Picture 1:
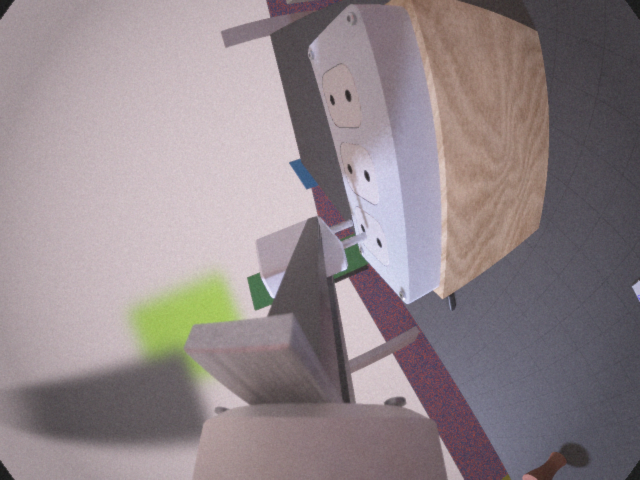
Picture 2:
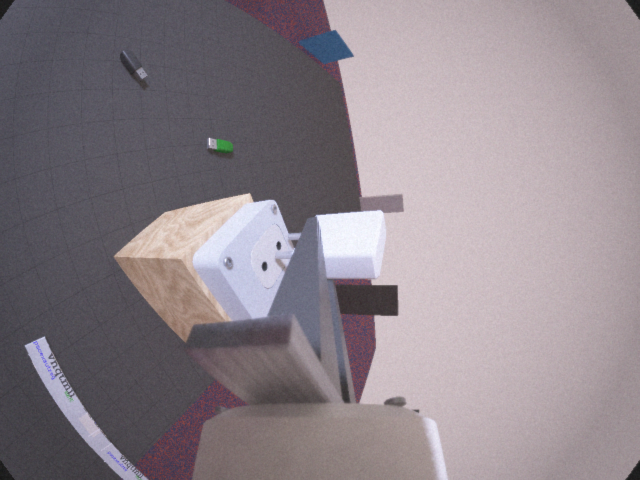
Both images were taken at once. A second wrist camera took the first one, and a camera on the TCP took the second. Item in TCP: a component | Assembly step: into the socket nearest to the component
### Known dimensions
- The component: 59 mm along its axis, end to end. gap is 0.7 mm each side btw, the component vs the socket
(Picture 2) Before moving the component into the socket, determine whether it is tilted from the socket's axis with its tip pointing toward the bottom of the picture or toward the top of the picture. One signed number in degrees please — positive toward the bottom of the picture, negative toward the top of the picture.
0.0
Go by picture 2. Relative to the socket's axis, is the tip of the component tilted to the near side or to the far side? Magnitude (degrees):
0.0°
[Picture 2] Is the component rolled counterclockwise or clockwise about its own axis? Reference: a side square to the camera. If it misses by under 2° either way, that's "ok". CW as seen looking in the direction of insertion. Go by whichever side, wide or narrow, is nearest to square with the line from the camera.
Counterclockwise
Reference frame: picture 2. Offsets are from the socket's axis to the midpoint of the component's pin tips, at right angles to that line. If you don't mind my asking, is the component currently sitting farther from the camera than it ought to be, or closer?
farther
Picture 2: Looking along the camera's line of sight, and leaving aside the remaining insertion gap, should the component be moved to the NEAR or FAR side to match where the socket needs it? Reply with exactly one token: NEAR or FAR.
NEAR
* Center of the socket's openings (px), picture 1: [370, 235]
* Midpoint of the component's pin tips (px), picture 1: [358, 228]
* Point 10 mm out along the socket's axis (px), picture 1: [354, 242]
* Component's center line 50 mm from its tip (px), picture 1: [277, 261]
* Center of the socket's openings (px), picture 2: [272, 255]
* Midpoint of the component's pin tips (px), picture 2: [283, 245]
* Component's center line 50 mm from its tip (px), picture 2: [364, 242]
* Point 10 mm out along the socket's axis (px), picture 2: [286, 255]
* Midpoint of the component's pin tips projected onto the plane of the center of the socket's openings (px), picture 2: [279, 245]
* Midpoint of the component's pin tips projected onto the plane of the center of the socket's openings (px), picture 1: [362, 227]
